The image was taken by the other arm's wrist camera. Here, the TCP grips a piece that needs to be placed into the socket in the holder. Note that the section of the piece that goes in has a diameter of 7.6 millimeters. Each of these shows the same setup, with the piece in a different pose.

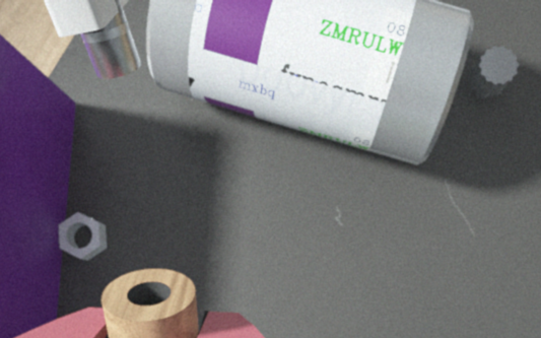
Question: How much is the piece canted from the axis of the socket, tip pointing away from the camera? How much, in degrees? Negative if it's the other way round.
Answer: 0
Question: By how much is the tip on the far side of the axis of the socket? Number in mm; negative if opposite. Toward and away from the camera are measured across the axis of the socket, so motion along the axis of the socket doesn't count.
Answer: 6

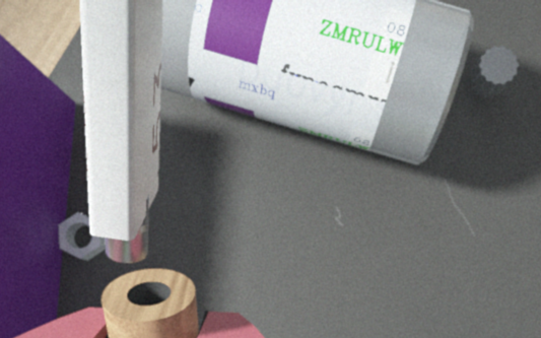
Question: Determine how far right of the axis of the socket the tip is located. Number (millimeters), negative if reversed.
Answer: -3
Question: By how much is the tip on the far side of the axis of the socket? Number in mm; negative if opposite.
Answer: -2

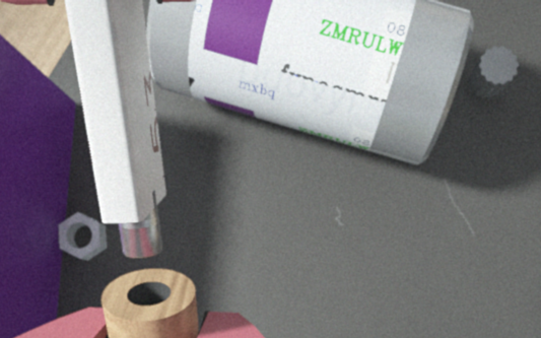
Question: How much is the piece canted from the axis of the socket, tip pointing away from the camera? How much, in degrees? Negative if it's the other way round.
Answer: -12
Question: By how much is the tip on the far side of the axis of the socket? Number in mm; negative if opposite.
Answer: 4

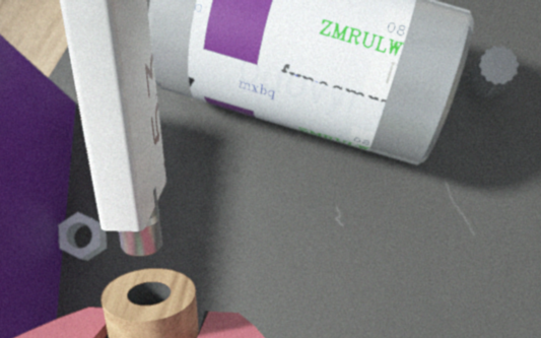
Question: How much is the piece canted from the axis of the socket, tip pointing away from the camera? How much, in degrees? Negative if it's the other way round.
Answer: 0
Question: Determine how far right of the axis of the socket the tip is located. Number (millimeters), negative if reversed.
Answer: 0
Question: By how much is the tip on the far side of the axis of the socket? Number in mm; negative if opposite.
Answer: 0

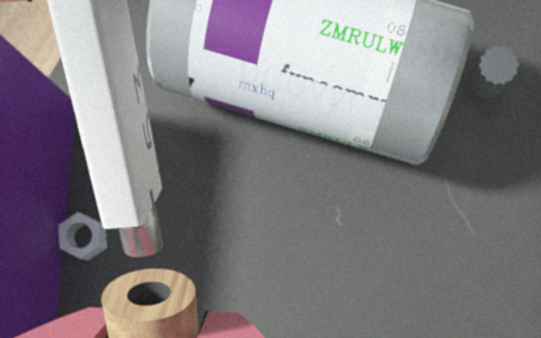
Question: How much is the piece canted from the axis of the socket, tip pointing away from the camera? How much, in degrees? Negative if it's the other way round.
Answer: -7
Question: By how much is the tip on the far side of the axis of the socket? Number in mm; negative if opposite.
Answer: 4

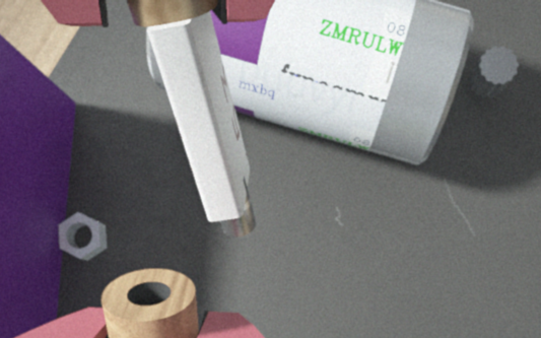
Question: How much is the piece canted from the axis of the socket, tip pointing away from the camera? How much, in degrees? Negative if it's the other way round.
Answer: 3
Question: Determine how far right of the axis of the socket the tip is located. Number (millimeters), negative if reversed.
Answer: 20
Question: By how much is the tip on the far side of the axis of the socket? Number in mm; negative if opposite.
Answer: 17
